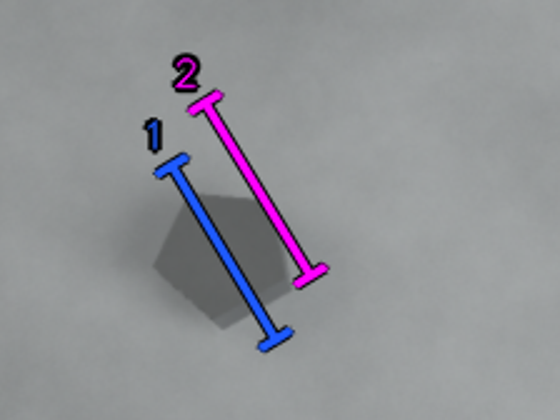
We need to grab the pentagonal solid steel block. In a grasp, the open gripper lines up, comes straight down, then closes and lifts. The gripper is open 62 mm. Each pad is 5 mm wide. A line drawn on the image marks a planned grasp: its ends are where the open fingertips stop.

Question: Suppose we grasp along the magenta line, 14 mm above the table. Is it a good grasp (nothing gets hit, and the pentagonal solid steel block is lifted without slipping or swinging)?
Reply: No
